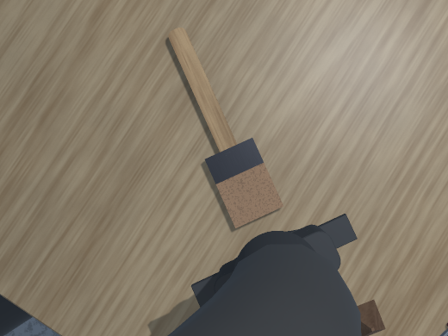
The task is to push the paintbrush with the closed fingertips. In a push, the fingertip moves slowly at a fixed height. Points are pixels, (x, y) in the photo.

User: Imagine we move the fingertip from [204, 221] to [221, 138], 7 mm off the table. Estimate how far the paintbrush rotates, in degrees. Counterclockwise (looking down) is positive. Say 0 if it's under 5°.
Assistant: 0
